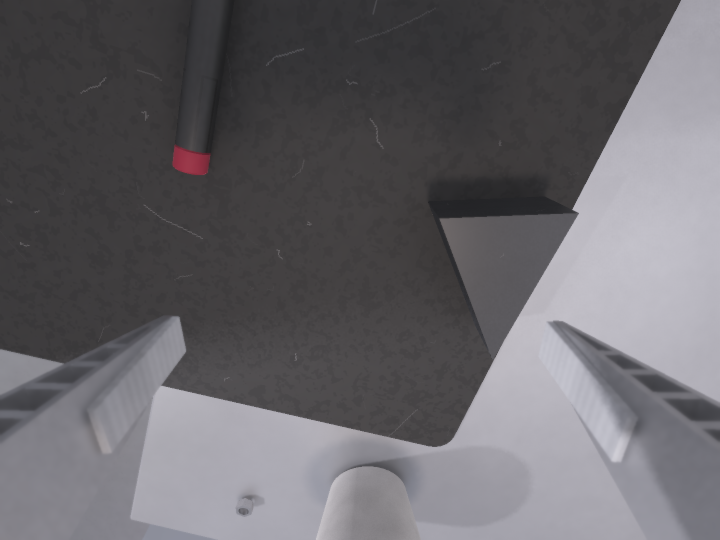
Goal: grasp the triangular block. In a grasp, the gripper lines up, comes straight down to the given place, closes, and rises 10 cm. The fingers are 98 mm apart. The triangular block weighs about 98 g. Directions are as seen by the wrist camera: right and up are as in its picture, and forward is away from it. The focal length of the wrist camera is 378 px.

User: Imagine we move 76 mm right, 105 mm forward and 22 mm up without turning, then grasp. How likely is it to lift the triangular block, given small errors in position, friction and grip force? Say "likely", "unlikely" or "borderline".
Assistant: likely

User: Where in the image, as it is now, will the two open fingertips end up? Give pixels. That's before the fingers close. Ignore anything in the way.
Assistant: (410, 260) and (588, 263)

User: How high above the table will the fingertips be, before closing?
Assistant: 25 mm
